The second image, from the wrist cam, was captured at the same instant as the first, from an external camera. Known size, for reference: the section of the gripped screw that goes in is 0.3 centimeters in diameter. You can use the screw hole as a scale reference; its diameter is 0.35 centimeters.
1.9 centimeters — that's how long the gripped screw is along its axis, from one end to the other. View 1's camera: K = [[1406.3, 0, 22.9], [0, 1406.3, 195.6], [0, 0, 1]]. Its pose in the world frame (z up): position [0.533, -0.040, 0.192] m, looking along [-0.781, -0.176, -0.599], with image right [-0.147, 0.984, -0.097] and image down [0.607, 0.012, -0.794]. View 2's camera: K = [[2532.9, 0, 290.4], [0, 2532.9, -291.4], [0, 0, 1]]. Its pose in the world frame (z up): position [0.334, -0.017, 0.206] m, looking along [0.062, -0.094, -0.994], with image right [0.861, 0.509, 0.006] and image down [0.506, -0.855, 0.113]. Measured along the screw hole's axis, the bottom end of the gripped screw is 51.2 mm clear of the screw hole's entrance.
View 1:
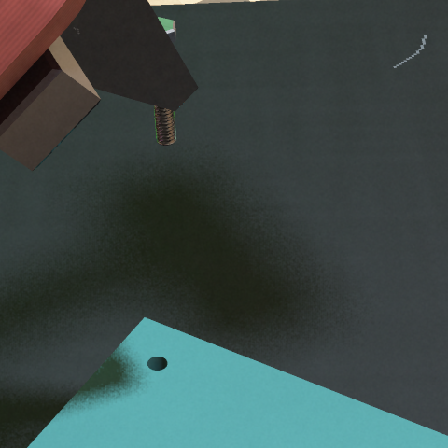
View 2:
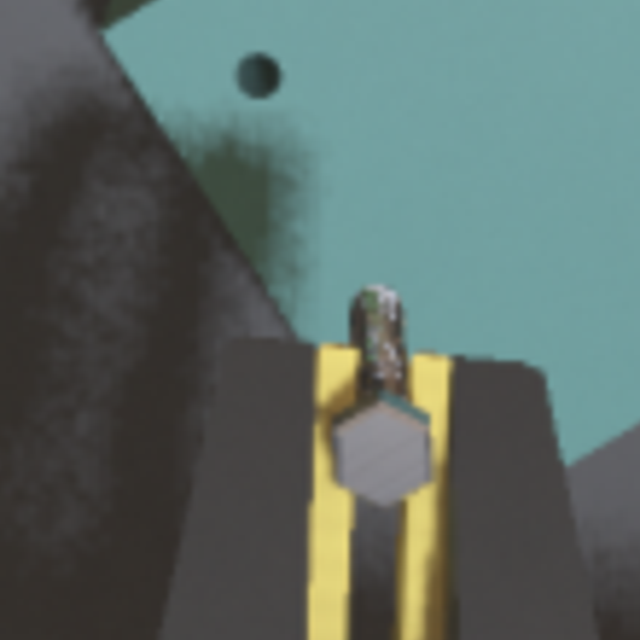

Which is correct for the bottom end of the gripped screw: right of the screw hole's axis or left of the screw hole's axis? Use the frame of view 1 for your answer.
right
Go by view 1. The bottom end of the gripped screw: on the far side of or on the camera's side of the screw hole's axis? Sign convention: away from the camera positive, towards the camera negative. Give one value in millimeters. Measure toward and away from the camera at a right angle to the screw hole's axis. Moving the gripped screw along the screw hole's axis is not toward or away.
-6
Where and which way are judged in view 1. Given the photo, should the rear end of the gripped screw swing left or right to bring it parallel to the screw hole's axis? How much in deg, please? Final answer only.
1° right
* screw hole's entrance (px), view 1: (157, 363)
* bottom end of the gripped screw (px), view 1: (166, 140)
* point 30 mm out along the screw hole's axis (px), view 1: (149, 228)
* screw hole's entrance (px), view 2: (258, 75)
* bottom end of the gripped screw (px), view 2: (376, 309)
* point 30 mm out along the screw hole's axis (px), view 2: (255, 198)
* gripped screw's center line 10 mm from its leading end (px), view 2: (379, 380)
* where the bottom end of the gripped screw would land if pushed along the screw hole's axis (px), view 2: (349, 70)
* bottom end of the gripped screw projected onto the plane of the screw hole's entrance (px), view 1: (177, 387)
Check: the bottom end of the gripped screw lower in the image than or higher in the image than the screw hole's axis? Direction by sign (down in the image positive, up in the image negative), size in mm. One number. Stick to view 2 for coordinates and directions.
0
